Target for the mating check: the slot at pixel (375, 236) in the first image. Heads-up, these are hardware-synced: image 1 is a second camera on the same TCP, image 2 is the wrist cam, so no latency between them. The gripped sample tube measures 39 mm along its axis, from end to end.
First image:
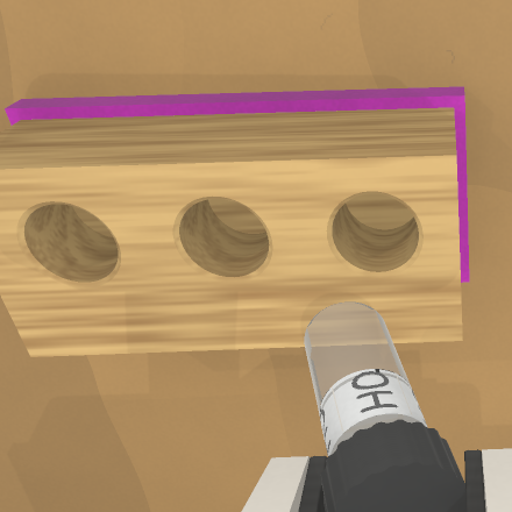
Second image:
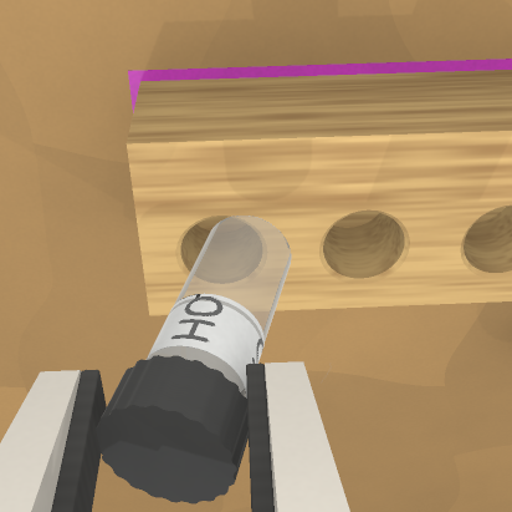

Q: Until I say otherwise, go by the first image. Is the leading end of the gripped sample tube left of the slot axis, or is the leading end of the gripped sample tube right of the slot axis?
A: left

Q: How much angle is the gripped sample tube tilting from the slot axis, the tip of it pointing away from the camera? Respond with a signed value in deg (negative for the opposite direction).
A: 5

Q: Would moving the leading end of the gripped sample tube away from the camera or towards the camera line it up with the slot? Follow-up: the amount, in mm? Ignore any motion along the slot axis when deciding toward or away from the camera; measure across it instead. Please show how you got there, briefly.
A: The first image: tip at (345, 334), slot at (375, 236)
The second image: tip at (250, 247), slot at (221, 253)
Let g be the gap along the axis, d the offset away from the first image's camera, and s the offset to the right in the first image
s ≈ -1.8 mm
In the first image it looks 16.1 mm out along the axis: 0.46 g + 0.89 d + 0.02 s = 16.1
In the second image it looks -0.9 mm out along the axis: 0.59 g - 0.79 d - 0.18 s = -0.9
Solving: g = 13.1 mm, d = 11.3 mm
=> 11.3 mm towards

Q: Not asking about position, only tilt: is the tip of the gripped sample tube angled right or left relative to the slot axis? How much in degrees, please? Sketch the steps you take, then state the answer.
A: Tip at (345, 334)
30 mm back along its center line: (384, 461)
If it were straight, that would be at (317, 473)
The difference has a component of 63.4 px right
At about 8.18 px/mm, that's 63.4 / 8.18 = 7.8 mm
Its back end leans asin(7.8 / 30) = 15° that way, so its tip points left
=> 15 deg left

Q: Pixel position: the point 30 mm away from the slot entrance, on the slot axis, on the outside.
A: (357, 341)

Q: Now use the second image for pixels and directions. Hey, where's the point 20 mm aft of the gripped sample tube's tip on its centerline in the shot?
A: (213, 337)

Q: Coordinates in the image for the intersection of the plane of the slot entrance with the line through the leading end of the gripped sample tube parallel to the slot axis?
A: (247, 201)

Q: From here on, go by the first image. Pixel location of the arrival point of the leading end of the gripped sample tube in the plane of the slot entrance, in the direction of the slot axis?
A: (353, 291)

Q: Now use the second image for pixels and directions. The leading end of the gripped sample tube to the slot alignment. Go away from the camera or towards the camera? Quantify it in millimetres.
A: 10.5 mm away

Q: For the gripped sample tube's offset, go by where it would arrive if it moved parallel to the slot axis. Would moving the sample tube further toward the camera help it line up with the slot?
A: No
